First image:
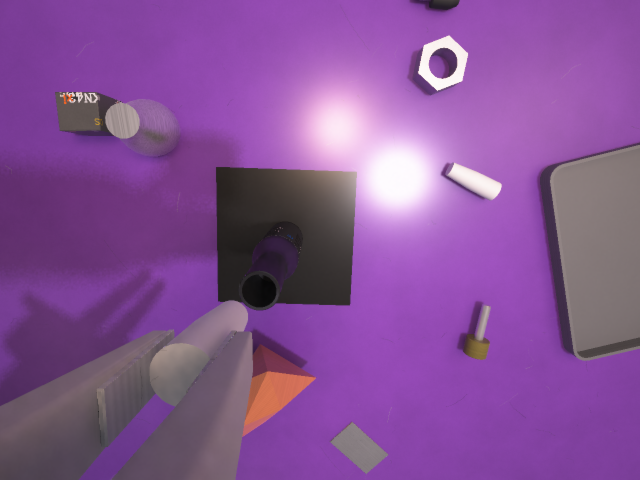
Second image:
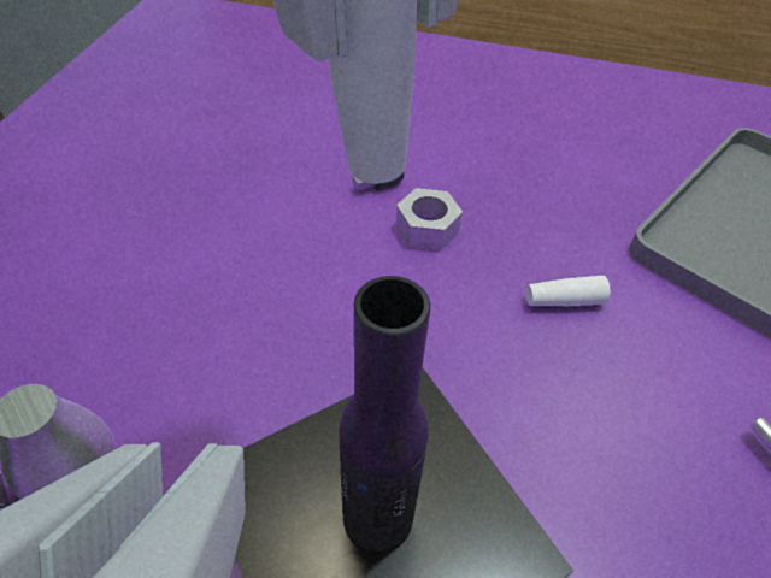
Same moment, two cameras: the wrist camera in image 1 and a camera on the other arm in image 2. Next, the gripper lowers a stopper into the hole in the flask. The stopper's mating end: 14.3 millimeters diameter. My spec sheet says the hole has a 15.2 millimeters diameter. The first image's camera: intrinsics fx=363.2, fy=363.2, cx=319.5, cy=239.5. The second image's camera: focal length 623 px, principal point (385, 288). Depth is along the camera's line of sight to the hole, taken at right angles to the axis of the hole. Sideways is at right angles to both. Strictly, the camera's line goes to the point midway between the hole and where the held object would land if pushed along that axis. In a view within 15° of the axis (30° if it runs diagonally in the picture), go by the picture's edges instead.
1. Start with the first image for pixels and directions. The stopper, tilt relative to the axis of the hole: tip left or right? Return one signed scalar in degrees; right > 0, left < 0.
4

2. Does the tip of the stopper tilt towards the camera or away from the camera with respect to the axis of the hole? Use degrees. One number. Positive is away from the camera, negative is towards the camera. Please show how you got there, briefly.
If it were straight, the stopper would be seen about 25° from end-on
It's seen about 24° from end-on
Its back end leans 25 - 24 = 1° towards the camera, so its tip points away from the camera
So: 1

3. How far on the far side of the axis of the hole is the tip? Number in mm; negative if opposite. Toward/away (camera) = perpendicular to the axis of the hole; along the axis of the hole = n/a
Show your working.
The first image: tip at (232, 316), hole at (259, 291)
The second image: tip at (377, 165), hole at (392, 303)
Let g be the gap along the axis, d the offset away from the first image's camera, and s the offset to the right in the first image
s ≈ -4.4 mm
In the first image it looks 11.2 mm out along the axis: 0.34 g + 0.94 d + 0.04 s = 11.2
In the second image it looks 26.0 mm out along the axis: 0.64 g - 0.76 d + 0.09 s = 26.0
Solving: g = 38.9 mm, d = -2.0 mm
So: -2.0

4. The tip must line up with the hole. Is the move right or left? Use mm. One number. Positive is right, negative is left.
4.4
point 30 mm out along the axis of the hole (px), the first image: (246, 317)
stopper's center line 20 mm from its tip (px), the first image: (212, 340)
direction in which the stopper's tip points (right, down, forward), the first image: [0.03, -0.12, 0.99]
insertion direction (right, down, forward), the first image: [-0.01, -0.17, 0.98]
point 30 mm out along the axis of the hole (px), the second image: (398, 207)
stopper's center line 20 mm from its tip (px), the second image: (372, 67)
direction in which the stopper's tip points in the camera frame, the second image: [0.03, 0.67, 0.74]
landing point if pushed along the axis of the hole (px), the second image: (373, 296)
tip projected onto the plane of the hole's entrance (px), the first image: (252, 282)
